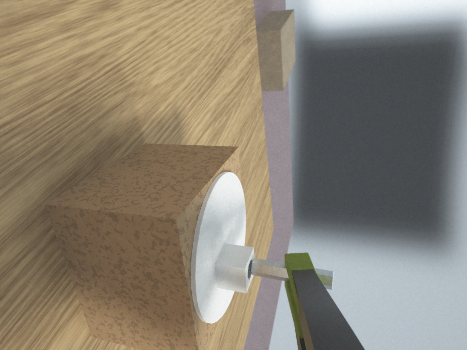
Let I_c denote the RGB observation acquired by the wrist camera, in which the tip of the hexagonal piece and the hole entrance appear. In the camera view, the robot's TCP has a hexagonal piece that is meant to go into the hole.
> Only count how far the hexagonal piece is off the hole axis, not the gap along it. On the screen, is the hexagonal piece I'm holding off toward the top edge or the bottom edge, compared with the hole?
top

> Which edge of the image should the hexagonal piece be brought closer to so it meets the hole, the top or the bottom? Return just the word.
bottom

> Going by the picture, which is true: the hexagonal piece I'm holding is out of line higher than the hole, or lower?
higher
